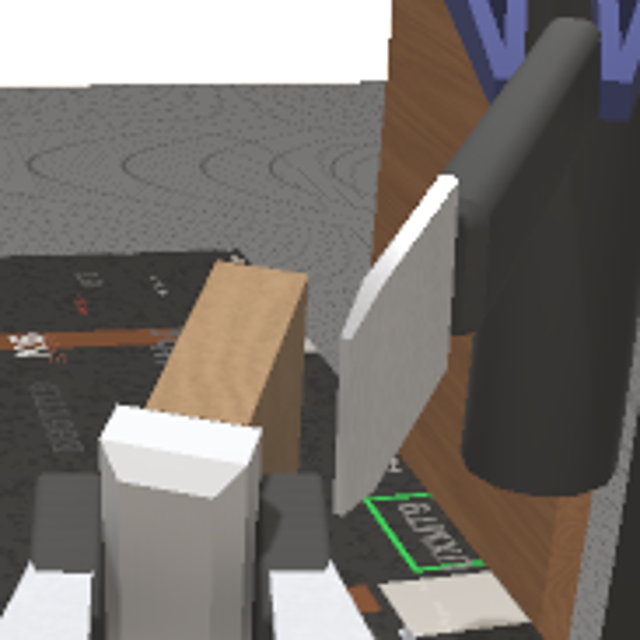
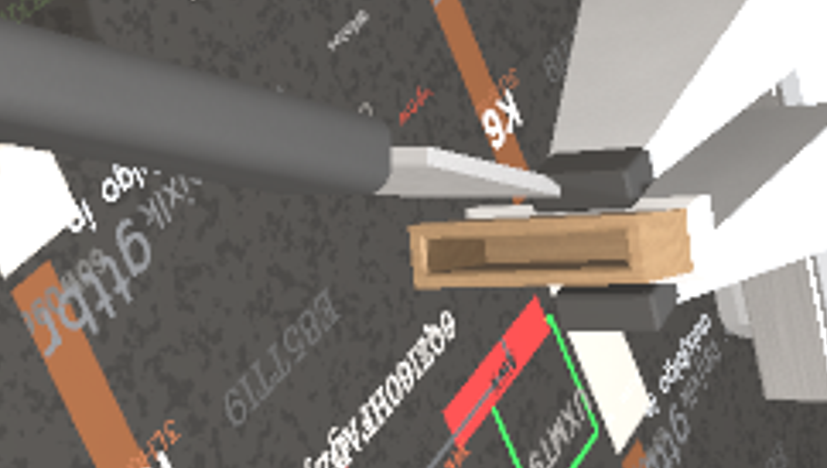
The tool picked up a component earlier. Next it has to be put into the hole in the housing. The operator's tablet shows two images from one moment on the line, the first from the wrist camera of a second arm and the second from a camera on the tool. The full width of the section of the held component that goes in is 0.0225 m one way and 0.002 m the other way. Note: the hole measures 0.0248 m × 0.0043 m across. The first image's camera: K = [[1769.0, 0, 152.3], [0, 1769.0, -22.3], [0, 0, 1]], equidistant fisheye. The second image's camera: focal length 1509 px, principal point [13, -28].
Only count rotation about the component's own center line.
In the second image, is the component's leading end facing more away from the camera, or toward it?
away
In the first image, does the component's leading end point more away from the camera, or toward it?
toward
